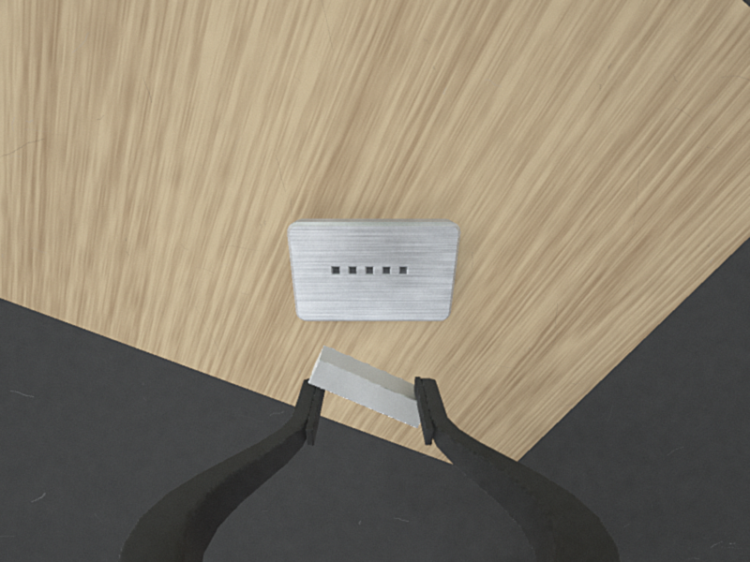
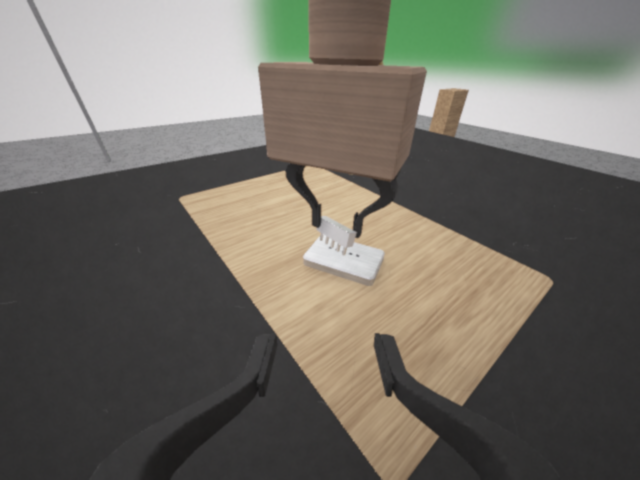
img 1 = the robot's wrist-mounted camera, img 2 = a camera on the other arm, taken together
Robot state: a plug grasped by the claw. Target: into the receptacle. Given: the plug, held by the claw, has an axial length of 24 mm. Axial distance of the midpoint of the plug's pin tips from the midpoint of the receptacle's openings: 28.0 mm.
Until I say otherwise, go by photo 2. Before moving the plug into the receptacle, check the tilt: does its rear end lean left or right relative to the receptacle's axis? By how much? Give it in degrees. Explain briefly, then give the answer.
Leading end at (331, 247)
20 mm back along its center line: (336, 227)
If it were straight, that would be at (332, 229)
The difference has a component of 3.2 px right
At about 1.11 px/mm, that's 3.2 / 1.11 = 2.9 mm
Its rear end leans asin(2.9 / 20) = 8° that way, so its leading end points left
Answer: 8° right
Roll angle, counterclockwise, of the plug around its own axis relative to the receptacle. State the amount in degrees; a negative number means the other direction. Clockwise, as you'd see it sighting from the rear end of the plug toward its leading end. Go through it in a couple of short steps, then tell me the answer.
Across its leading end, its midline runs from (320, 240) to (344, 255)
Matched to the receptacle, that would run from (315, 241) to (348, 253)
So it's rolled about 26° clockwise
Answer: -26
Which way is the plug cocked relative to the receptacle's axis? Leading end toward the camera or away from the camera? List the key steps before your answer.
If it were straight, the plug would be seen about 52° from end-on
It's seen about 66° from end-on
Its rear end leans 66 - 52 = 14° away from the camera, so its leading end points toward the camera
Answer: Toward
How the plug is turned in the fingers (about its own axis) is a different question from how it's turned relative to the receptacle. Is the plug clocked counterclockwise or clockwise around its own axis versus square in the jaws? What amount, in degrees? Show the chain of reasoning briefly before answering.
Across its leading end, its midline runs from (320, 240) to (344, 255)
Square in the fingers, that would run from (315, 241) to (348, 253)
So it's rolled about 25° clockwise
Answer: 25° clockwise
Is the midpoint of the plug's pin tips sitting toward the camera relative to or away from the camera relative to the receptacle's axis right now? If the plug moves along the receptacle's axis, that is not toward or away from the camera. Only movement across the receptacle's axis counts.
Toward
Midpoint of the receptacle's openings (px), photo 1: (369, 270)
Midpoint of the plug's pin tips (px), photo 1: (366, 366)
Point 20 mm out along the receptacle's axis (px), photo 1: (369, 287)
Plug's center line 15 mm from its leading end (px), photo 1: (368, 382)
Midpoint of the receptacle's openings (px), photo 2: (343, 251)
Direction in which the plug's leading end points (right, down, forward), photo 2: [-0.18, 0.90, 0.40]
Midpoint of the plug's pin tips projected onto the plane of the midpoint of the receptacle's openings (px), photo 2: (330, 269)
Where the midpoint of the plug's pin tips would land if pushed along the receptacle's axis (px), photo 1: (367, 330)
